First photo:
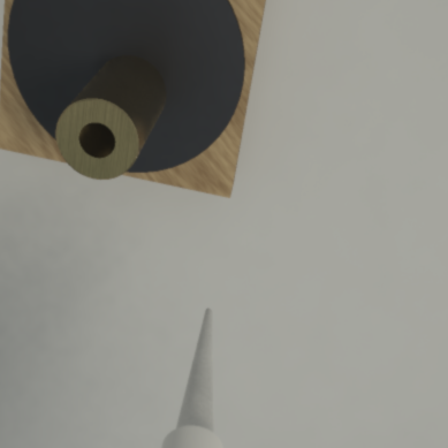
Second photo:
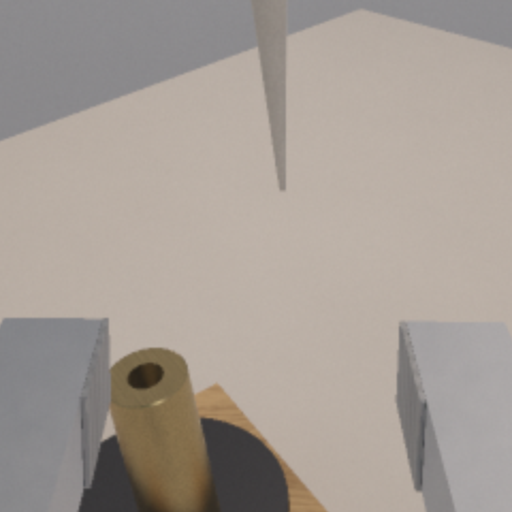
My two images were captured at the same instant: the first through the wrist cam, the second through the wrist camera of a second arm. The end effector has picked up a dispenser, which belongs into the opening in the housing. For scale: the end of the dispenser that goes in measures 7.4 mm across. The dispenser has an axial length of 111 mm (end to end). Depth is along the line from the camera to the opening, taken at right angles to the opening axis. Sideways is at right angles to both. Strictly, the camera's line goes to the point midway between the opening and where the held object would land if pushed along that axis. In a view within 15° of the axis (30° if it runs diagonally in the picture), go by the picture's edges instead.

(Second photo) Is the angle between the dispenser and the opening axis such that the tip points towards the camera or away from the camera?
away
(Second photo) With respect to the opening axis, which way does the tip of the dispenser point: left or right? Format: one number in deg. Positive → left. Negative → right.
4
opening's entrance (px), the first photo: [97, 140]
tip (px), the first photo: [208, 311]
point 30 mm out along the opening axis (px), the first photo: [70, 178]
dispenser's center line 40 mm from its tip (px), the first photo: [196, 417]
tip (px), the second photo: [282, 189]
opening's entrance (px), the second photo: [145, 376]
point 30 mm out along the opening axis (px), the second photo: [119, 273]
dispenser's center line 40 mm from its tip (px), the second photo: [270, 23]
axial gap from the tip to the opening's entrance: 45.0 mm
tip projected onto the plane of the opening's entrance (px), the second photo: [309, 350]
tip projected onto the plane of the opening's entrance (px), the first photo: [225, 237]
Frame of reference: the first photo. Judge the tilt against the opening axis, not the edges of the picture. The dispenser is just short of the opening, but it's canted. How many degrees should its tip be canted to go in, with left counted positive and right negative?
-4°
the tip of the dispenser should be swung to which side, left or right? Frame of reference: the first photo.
right
